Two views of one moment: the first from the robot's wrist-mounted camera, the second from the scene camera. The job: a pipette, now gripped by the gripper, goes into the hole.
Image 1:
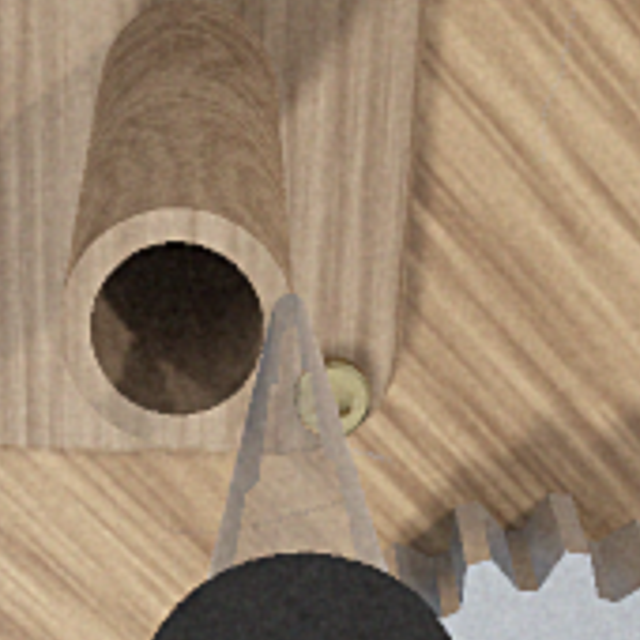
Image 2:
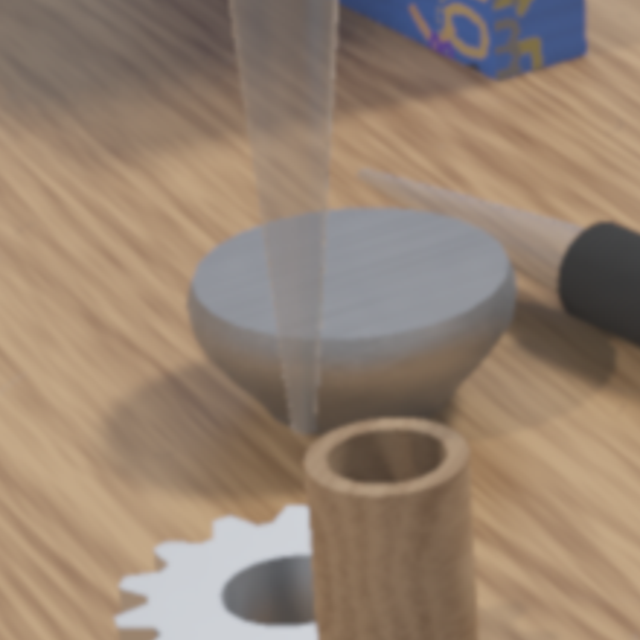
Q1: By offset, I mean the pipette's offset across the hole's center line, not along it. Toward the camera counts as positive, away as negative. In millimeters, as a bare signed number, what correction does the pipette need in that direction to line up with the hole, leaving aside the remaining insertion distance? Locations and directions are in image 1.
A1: -2

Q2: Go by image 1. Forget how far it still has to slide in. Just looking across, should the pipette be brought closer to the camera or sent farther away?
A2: farther away

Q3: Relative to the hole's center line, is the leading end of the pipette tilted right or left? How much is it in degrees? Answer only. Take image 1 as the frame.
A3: 1° right

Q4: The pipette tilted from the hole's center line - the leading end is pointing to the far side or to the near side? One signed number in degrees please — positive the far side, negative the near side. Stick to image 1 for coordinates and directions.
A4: -1

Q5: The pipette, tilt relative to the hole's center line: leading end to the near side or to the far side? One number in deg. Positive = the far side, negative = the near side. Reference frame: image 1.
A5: -1

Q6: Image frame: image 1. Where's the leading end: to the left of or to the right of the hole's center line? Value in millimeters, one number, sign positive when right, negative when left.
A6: 6
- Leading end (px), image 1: [289, 310]
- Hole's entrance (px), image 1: [177, 330]
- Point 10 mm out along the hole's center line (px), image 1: [174, 391]
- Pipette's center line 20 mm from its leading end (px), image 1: [293, 451]
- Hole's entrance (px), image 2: [387, 456]
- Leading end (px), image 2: [303, 429]
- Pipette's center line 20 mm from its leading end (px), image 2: [293, 207]
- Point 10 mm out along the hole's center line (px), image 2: [380, 348]
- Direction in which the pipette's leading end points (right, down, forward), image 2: [-0.03, 0.93, 0.37]
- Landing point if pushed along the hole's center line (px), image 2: [305, 461]
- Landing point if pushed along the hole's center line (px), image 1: [288, 293]

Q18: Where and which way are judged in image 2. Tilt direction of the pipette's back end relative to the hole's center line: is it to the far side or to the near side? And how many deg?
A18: 1° to the far side
